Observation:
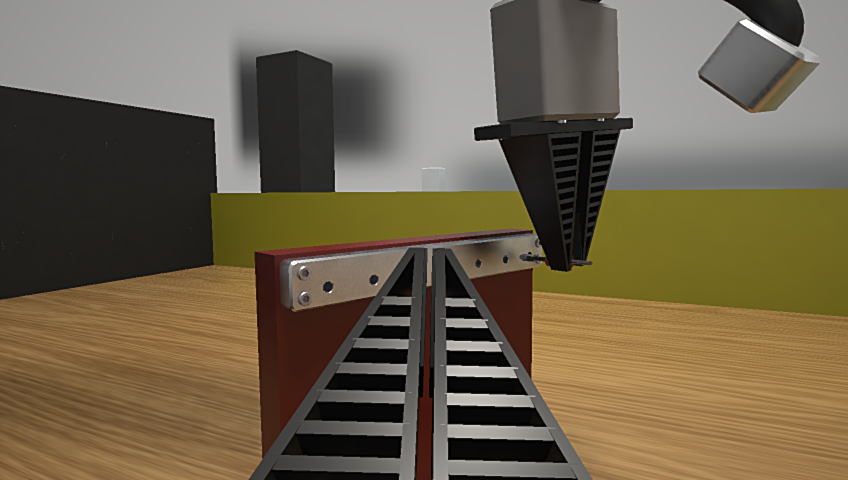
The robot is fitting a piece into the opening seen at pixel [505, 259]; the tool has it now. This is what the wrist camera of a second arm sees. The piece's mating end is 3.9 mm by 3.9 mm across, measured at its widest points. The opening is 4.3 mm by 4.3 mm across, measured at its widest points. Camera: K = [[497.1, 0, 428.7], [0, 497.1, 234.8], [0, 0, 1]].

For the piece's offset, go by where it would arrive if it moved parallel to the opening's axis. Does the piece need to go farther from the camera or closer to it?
Closer to the camera, by 10.0 mm.

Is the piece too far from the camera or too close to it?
Too far from the camera, by 10.0 mm.

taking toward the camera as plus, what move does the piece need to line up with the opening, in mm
+10.0 mm

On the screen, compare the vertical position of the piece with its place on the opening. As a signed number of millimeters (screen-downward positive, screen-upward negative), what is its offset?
-2.2 mm

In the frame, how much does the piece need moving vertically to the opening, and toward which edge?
2.2 mm, toward the bottom edge

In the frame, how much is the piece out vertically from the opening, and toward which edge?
2.2 mm, toward the top edge

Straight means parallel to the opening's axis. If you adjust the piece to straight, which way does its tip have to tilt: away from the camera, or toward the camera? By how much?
Away from the camera, 6.6 degrees

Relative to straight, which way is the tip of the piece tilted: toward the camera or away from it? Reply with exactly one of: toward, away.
toward

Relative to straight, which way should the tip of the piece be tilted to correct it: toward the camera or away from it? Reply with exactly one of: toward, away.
away
